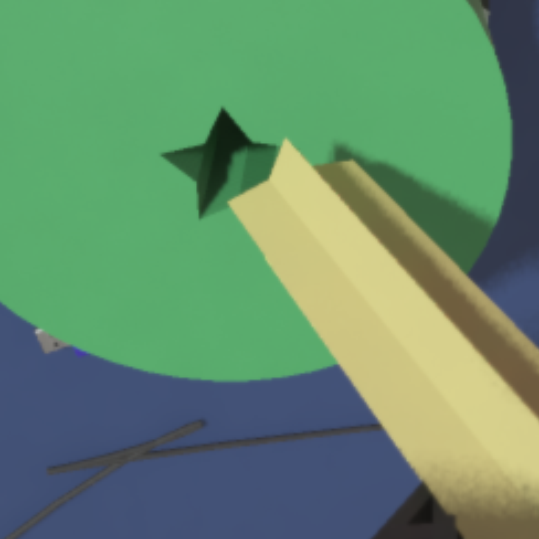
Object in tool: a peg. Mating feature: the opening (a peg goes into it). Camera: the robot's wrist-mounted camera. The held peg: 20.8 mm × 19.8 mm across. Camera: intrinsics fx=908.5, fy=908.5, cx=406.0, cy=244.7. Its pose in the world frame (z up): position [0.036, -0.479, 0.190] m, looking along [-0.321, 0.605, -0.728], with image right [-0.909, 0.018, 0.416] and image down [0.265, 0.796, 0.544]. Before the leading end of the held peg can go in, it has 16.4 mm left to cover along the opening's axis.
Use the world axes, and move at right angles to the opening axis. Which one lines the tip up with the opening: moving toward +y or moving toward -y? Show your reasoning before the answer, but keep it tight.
Move to the right ≈ -10.5 mm, along [-0.90, 0.23, 0.36]
Move away from the viewer ≈ 7.3 mm, along [0.21, 0.97, -0.08]
y: -10.5 × 0.23 + 7.3 × 0.97 = 4.7 mm
So: +y
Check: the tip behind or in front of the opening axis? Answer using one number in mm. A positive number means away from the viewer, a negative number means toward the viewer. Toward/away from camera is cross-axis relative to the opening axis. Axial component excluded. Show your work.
Tip at [294, 199], opening at [232, 170]
Gap along the axis ≈ 16.4 mm
Pushed straight in, it lands at [299, 144]
Its miss has a component of 36.3 px toward the viewer
Scale that way ≈ 5.0 px/mm
Offset = 36.3 / 5.0 = 7.3 mm
So: -7.3
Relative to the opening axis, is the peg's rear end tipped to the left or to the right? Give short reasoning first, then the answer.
Tip at [294, 199]
50 mm back along its center line: [464, 405]
If it were straight, that would be at [272, 453]
The difference has a component of 184.5 px to the right
At about 8.76 px/mm, that's 184.5 / 8.76 = 21.1 mm
Its rear end leans asin(21.1 / 50) = 25° that way, so its tip points to the left
So: Right
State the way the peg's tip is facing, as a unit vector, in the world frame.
[0.07, 0.02, -1.00]
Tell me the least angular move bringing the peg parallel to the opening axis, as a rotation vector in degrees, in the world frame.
[-1, 26, 0]
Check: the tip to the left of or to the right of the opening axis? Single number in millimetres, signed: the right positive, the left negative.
+10.5
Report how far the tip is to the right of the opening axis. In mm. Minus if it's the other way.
+10.5
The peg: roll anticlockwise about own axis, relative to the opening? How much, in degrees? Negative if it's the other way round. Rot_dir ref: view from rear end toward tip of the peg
+2
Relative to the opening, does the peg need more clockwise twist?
Yes.
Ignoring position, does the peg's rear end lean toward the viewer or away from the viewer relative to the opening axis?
Toward
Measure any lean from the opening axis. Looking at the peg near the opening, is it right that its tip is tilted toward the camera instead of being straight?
No
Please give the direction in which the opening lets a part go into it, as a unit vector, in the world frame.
[-0.37, 0.00, -0.93]
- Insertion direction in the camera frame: [-0.05, -0.60, 0.80]
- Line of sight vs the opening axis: 33 degrees
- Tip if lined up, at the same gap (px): [221, 226]
